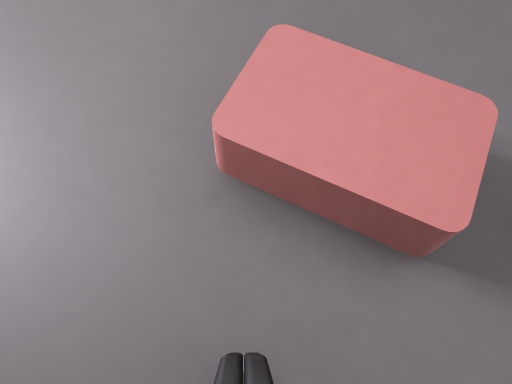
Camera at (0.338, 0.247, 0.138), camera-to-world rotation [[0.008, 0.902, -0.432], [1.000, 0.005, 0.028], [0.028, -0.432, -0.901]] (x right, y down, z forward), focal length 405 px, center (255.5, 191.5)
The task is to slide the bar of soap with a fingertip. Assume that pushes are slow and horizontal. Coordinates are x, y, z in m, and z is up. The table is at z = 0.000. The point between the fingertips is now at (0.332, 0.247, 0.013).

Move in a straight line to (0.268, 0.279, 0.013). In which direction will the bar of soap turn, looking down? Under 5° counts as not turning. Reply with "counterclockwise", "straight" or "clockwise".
straight

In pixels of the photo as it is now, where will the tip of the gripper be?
(333, 166)

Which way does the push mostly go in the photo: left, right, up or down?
up

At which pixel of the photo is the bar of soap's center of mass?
(348, 135)
